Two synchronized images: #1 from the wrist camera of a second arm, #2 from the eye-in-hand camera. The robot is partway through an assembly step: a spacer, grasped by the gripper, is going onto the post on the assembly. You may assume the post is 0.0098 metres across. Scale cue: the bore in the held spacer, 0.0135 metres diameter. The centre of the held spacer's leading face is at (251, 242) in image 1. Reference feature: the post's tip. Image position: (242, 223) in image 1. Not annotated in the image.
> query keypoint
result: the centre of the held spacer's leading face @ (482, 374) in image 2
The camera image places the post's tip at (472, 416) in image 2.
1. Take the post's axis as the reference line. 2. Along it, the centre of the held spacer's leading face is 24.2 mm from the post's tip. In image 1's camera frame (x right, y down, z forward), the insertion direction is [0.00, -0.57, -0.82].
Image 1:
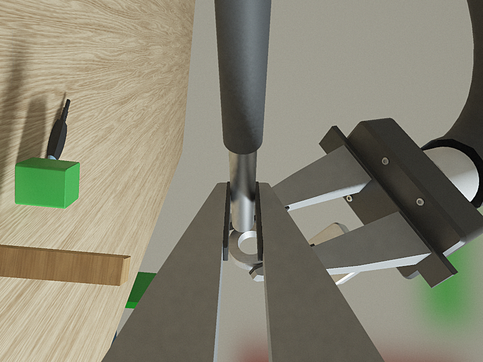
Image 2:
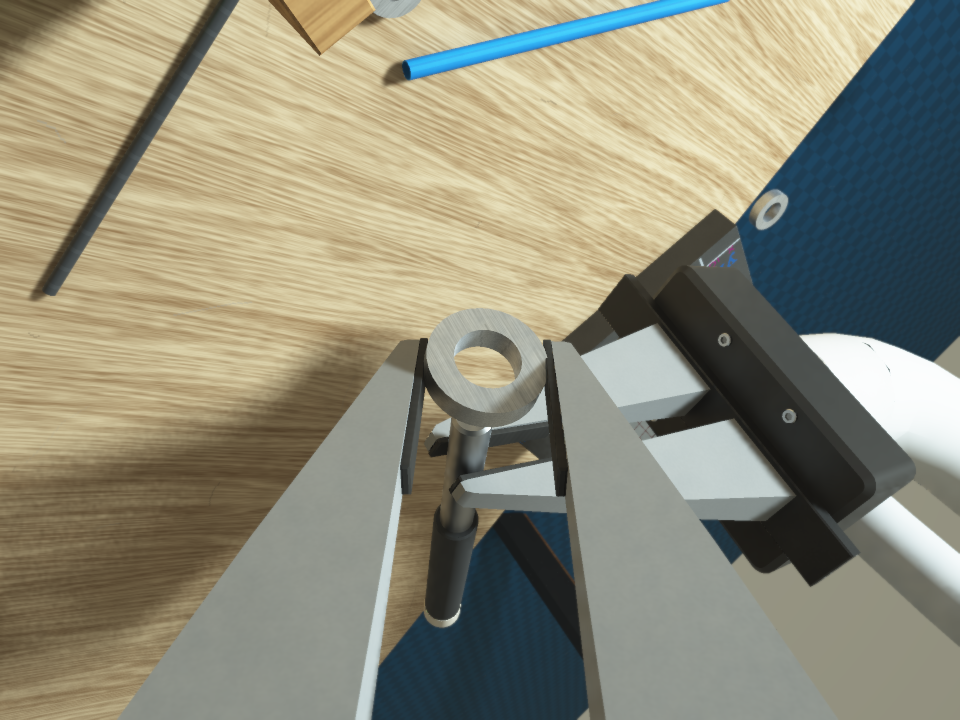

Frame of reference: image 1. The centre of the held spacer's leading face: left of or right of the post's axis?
right
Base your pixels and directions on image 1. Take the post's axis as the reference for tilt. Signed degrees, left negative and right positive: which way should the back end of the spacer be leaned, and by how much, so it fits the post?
-4.7°
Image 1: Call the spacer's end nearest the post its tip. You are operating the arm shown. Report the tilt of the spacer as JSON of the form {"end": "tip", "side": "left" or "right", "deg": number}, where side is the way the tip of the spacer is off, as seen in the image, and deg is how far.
{"end": "tip", "side": "left", "deg": 4.7}
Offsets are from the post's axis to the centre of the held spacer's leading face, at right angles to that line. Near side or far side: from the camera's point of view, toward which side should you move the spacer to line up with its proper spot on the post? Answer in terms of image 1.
Near side
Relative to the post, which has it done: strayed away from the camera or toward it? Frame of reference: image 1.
away
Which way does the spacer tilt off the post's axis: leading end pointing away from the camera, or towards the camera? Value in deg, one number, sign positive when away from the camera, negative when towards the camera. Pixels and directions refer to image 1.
4.4
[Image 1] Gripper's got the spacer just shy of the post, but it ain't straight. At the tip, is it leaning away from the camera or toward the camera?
Away
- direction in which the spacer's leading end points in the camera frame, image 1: [-0.08, -0.63, -0.77]
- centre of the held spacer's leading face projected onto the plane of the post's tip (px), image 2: (472, 434)
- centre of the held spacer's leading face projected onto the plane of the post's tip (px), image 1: (252, 218)
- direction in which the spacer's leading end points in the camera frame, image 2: [-0.20, 0.54, 0.82]
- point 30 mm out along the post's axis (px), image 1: (242, 251)
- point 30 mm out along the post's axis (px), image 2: (485, 337)
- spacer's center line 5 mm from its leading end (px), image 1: (251, 247)
